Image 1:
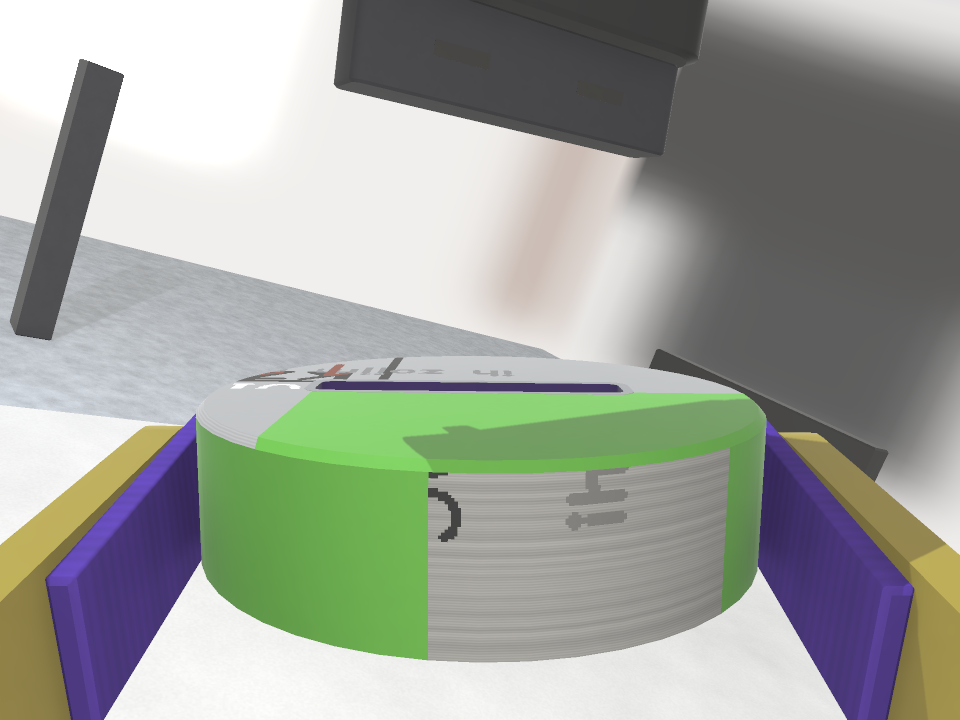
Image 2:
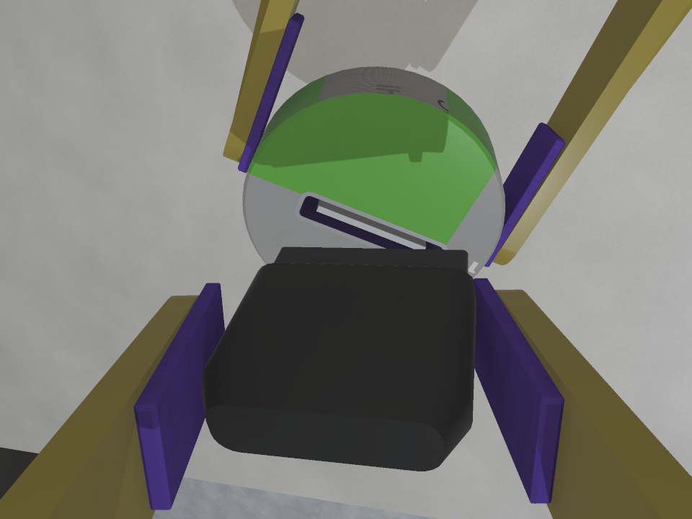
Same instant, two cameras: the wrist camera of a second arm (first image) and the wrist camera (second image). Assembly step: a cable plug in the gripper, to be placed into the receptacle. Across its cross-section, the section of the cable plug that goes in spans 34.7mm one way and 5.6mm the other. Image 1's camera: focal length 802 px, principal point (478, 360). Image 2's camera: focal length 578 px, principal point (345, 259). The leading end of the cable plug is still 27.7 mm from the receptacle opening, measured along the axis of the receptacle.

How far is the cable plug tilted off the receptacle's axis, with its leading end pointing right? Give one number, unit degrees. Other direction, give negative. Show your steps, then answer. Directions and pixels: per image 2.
Leading end at (372, 260)
30 mm back along its center line: (337, 379)
If it were straight, that would be at (362, 388)
The difference has a component of 25.8 px left
At about 6.99 px/mm, that's 25.8 / 6.99 = 3.7 mm
Its back end leans asin(3.7 / 30) = 7° that way, so its leading end points right
Answer: 7

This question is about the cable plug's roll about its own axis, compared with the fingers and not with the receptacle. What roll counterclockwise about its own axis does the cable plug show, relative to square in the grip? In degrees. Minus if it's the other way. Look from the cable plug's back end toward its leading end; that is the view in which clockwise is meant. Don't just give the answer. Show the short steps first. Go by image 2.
Across its leading end, its midline runs from (282, 258) to (468, 262)
Square in the fingers, that would run from (281, 250) to (467, 270)
So it's rolled about 6° counterclockwise
Answer: 6

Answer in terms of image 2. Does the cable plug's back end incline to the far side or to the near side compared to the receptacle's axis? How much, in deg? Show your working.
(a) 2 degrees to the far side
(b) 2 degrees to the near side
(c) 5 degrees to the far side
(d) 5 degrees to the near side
Leading end at (372, 260)
30 mm back along its center line: (337, 379)
If it were straight, that would be at (362, 388)
The difference has a component of 5.3 px to the near side
At about 4.57 px/mm, that's 5.3 / 4.57 = 1.2 mm
Its back end leans asin(1.2 / 30) = 2° that way, so its leading end points to the far side
Answer: b

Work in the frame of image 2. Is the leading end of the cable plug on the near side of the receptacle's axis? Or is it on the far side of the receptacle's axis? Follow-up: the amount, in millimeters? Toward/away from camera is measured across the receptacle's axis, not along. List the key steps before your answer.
Image 2: leading end at (372, 260), receptacle at (371, 231)
Image 1: leading end at (512, 125), receptacle at (469, 386)
Let g be the gap along the axis, d the offset away from image 2's camera, and s the offset to the right in image 2
s ≈ 0.5 mm
In image 2 it looks 5.3 mm out along the axis: 0.58 g + 0.82 d = 5.3
In image 1 it looks 25.2 mm out along the axis: 0.99 g + 0.16 d - 0.06 s = 25.2
Solving: g = 27.6 mm, d = -13.1 mm
Answer: near side, 13.1 mm

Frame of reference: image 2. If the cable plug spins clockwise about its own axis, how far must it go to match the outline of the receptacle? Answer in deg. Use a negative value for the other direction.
29
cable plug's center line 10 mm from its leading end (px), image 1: (527, 16)
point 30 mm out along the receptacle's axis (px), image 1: (471, 120)
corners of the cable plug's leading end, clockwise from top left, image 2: (280, 245), (468, 249), (468, 275), (285, 270)
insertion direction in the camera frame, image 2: [0.08, -0.61, 0.79]
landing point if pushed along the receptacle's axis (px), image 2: (377, 183)
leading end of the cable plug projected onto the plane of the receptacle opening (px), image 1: (508, 408)
